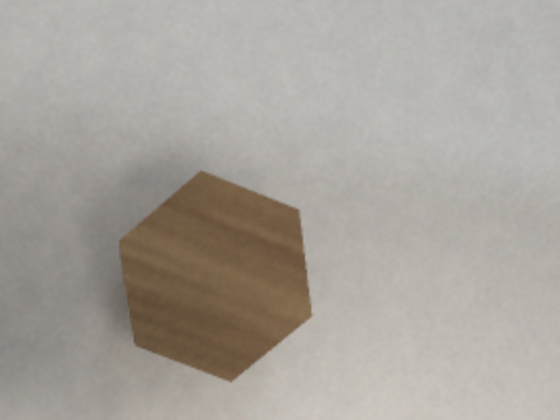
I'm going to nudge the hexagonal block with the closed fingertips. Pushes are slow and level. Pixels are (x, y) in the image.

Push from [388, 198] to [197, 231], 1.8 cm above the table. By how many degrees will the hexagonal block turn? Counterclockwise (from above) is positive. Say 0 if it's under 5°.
32
